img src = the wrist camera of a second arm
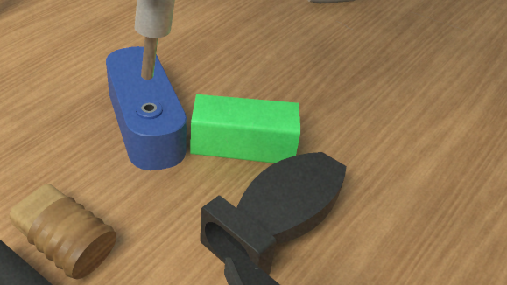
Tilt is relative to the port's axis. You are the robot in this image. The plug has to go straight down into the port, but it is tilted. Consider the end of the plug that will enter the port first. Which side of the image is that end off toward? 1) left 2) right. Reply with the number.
1
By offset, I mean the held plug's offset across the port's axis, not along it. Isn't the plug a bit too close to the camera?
Yes
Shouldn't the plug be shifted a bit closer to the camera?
No
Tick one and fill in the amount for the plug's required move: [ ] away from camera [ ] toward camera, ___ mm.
Away from camera, 39.6 mm
